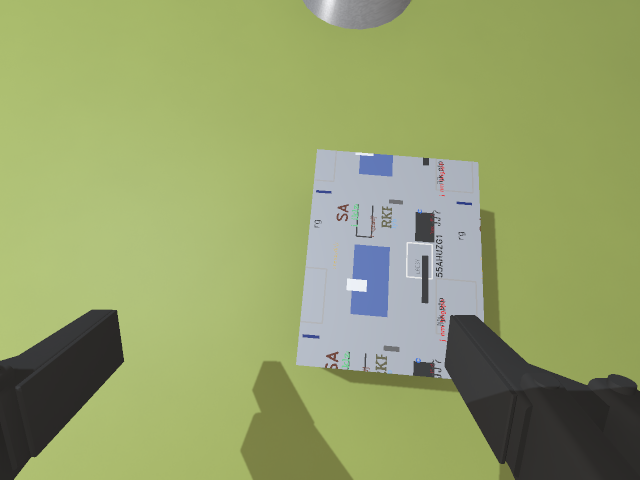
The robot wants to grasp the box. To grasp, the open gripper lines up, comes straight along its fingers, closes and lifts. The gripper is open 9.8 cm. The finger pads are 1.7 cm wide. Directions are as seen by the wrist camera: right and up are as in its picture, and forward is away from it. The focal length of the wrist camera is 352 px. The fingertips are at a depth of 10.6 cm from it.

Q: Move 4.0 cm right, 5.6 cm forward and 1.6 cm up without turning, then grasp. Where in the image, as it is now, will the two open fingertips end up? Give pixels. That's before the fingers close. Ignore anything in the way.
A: (276, 267) and (490, 270)

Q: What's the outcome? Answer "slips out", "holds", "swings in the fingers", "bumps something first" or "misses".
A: holds
